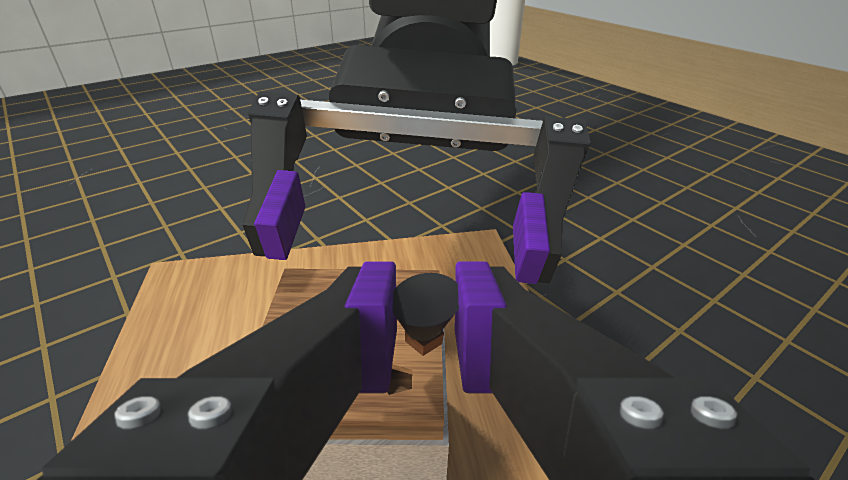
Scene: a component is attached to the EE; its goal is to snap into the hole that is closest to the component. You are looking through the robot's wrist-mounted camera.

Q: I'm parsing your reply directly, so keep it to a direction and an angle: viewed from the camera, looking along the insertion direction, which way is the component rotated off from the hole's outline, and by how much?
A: counterclockwise 15°

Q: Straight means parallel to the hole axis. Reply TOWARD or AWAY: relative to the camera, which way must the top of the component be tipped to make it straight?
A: AWAY

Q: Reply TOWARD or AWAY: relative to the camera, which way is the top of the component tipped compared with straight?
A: TOWARD

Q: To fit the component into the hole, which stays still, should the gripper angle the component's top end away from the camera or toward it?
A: Angle the top end 24 degrees away from the camera.

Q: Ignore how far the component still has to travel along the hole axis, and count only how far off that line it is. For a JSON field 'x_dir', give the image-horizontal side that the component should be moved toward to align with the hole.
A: left

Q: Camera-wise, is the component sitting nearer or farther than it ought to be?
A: farther

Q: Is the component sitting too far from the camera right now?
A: Yes
